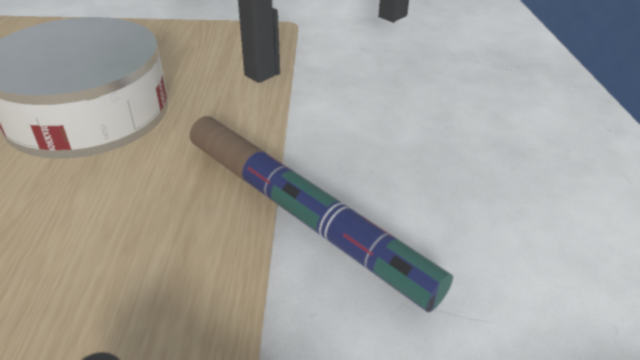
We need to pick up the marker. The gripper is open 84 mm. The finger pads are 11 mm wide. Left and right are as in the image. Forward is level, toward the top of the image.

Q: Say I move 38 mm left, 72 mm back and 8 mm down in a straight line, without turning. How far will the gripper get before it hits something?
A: All the way
